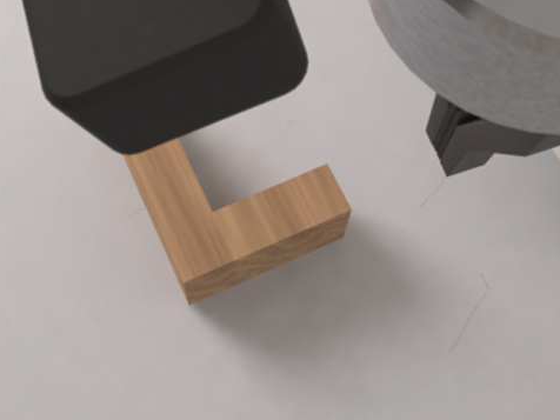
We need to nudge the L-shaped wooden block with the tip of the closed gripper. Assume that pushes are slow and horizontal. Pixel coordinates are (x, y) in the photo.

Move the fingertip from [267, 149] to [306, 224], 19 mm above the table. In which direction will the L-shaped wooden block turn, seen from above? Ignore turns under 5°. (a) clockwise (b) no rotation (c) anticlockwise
a
